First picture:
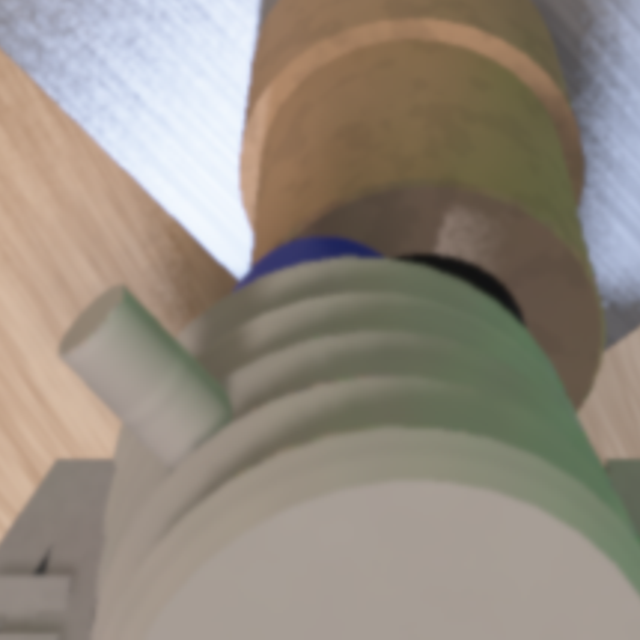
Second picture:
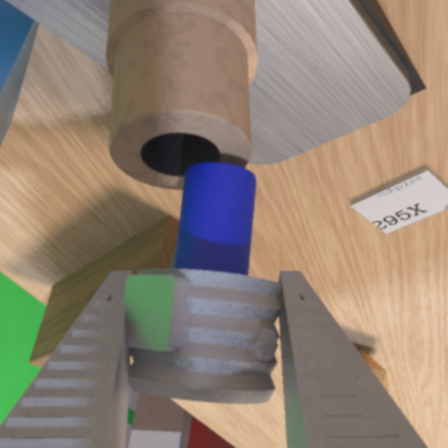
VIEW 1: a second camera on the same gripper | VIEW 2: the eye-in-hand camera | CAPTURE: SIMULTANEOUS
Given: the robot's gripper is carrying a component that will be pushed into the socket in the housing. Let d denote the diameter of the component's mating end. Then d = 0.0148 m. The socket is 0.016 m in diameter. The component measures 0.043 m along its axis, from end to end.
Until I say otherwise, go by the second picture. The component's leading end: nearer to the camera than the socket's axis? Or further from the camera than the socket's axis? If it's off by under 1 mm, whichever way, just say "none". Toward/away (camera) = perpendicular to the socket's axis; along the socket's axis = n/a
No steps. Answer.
Further

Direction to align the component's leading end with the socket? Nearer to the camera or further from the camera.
Nearer

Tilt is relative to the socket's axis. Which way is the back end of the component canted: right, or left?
It's canted left.

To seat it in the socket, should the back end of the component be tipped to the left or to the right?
right

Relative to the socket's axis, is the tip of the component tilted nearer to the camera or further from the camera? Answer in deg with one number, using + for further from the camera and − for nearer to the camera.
-13.1

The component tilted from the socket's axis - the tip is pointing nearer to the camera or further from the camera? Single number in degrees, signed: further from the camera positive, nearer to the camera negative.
-13.1
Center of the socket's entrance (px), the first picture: (424, 341)
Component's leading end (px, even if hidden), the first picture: (319, 328)
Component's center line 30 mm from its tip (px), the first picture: (364, 578)
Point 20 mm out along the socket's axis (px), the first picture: (441, 553)
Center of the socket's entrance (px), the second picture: (180, 156)
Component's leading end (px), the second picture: (220, 174)
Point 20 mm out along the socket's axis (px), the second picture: (178, 249)
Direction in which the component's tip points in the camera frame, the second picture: [0.10, -0.99, 0.14]
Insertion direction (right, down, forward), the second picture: [-0.01, -0.93, 0.36]
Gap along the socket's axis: 2.3 mm
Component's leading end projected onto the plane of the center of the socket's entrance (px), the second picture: (220, 164)
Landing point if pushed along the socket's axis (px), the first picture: (320, 308)
